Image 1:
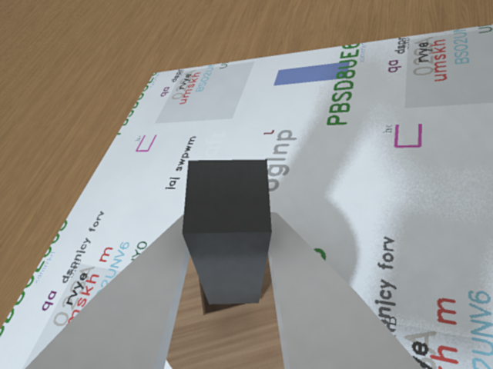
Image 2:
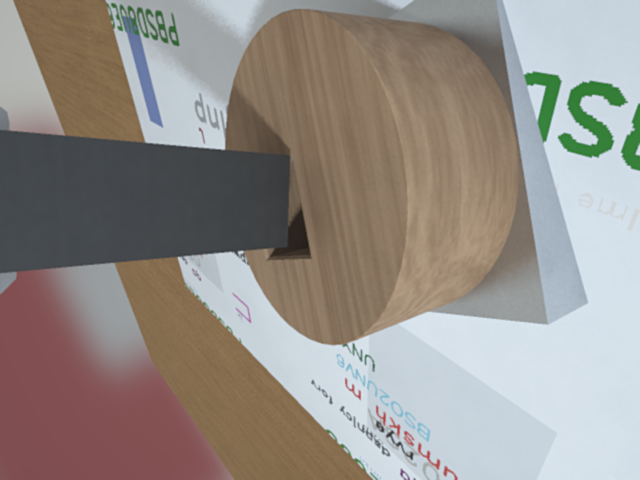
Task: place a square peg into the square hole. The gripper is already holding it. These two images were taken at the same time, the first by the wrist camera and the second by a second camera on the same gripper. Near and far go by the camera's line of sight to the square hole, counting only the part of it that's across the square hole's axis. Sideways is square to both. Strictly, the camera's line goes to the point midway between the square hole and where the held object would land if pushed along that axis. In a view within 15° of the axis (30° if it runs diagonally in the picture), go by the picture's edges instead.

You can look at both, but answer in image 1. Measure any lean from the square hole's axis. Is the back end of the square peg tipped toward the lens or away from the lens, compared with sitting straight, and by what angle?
Toward the lens, 11°
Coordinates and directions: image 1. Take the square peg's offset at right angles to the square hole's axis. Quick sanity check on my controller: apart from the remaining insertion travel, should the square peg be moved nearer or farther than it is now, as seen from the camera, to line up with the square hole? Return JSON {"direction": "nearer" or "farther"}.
{"direction": "farther"}
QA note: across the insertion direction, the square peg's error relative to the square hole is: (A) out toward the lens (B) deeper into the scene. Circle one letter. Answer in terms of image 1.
A
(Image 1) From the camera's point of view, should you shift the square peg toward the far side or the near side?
The far side
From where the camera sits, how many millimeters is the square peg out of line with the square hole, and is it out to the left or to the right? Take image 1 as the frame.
4.5 mm, to the right
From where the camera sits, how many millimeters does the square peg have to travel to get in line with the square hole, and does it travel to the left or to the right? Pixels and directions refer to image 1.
4.5 mm, to the left
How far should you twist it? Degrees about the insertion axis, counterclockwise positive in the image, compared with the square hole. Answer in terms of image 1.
+12
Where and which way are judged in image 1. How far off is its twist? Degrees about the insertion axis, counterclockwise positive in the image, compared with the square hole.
-12
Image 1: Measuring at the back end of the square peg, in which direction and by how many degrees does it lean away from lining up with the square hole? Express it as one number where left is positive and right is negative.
-5°
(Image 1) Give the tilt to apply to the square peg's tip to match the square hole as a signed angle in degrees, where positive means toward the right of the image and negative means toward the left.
+5°
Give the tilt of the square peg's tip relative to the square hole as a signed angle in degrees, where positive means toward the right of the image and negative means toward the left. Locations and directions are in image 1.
-5°
